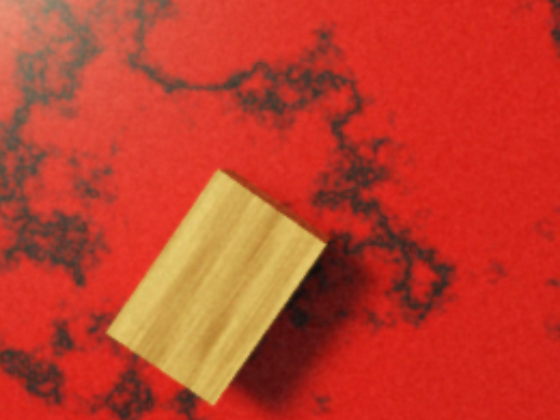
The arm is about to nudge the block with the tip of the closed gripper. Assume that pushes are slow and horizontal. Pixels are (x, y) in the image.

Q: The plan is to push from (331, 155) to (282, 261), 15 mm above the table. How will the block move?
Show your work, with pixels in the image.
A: In the image, it goes mostly down.
The center of mass is at (223, 283).
The push's line passes right of the center of mass.
Pushing down, right of the center of mass, turns it clockwise.
Answer: It slides, and turns clockwise by about 15° (seen from above).
